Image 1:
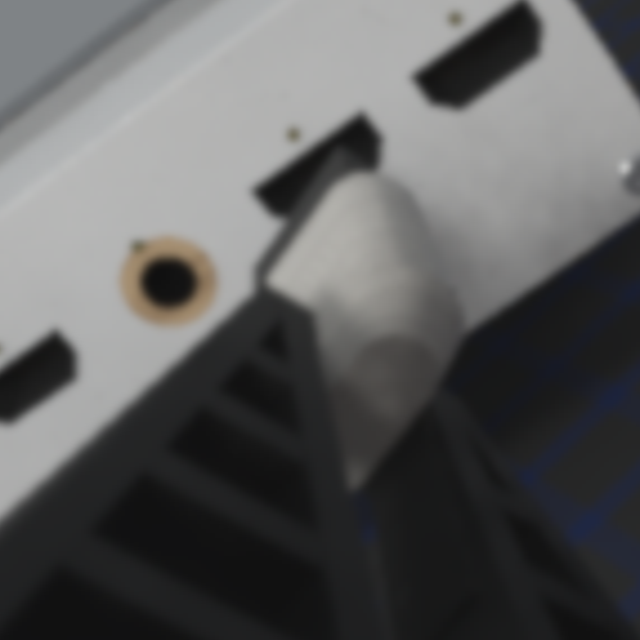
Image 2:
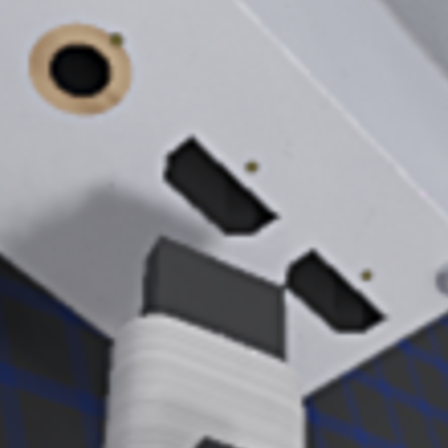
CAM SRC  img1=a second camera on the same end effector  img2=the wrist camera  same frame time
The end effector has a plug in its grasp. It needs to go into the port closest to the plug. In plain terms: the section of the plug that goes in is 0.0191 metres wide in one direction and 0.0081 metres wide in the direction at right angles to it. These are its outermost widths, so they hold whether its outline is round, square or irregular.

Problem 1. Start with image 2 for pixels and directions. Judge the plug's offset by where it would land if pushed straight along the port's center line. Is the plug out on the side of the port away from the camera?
No

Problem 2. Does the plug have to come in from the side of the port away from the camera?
No

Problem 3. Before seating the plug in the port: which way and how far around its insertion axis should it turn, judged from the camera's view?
clockwise 20°

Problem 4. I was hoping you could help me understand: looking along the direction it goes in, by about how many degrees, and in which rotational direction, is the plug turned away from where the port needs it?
20° counterclockwise
